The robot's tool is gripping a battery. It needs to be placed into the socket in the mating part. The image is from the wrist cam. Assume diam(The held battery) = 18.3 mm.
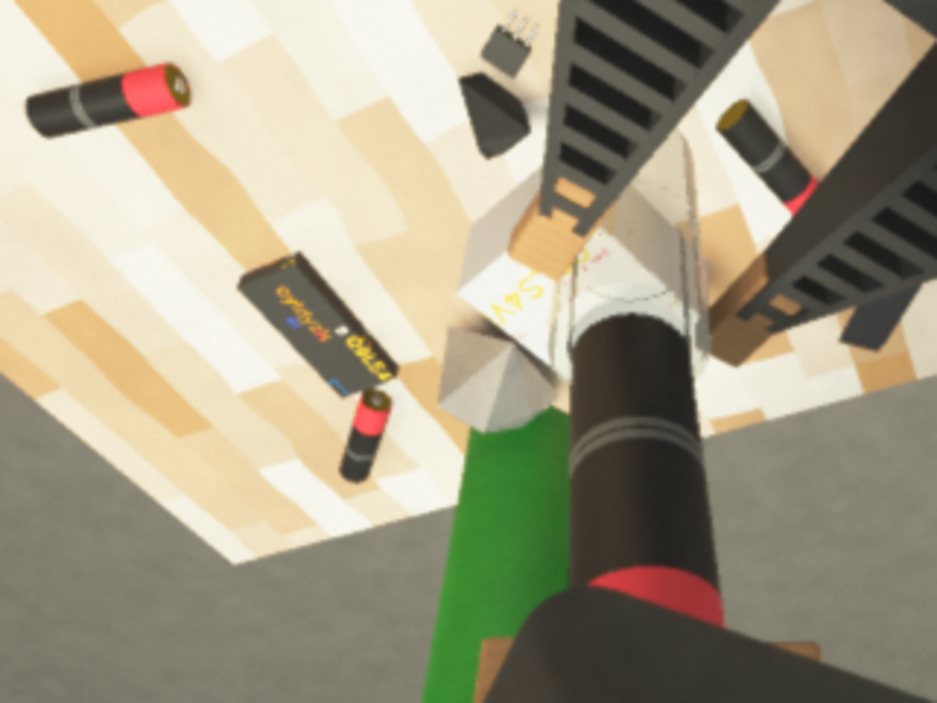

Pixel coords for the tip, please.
x=630, y=359
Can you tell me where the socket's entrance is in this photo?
x=629, y=349
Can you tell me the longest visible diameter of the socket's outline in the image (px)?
125 px
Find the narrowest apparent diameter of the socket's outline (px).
97 px
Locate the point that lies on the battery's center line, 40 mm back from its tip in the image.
x=643, y=569
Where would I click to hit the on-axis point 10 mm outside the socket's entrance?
x=629, y=391
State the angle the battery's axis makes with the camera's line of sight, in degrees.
40°
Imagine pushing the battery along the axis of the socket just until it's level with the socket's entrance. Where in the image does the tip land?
x=630, y=326
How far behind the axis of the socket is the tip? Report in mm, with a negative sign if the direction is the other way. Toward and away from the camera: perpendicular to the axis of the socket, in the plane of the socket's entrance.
-5
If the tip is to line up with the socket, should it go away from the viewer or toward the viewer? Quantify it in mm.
Away, 5 mm
